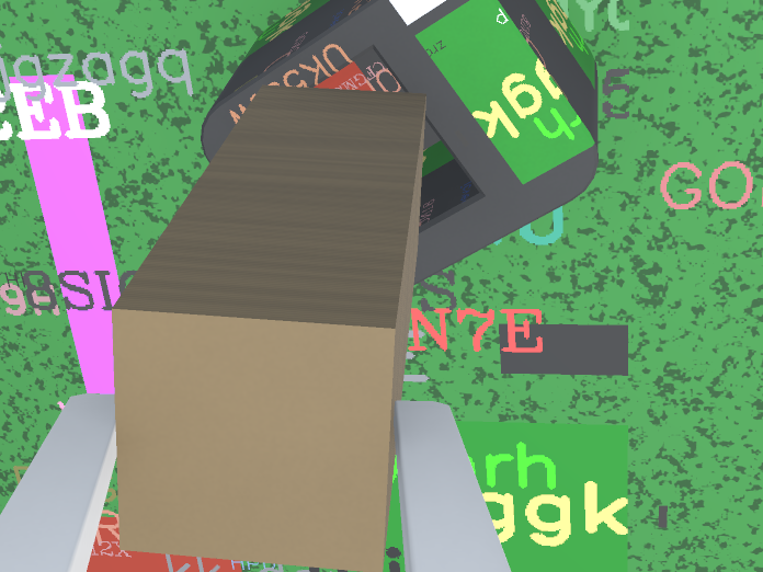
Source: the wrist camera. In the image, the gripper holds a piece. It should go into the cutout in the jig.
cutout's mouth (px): [353, 168]
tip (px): [341, 168]
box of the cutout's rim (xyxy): [229, 50, 479, 275]
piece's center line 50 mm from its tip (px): [313, 254]
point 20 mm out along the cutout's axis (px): [336, 213]
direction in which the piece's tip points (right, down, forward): [0.11, -0.34, 0.94]
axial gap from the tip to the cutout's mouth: 4.2 mm
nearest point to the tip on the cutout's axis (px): [349, 177]
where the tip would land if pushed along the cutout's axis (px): [344, 159]

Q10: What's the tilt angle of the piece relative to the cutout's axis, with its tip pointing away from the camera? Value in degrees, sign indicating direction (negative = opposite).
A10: 10

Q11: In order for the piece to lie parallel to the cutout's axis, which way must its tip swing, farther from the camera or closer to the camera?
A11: closer

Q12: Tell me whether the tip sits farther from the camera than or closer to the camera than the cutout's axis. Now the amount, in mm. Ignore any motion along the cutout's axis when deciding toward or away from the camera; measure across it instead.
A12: closer, 1.4 mm

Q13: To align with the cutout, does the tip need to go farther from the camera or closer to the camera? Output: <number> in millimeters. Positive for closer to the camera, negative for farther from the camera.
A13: -1.4

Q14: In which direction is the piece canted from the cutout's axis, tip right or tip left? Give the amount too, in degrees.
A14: left, 1°
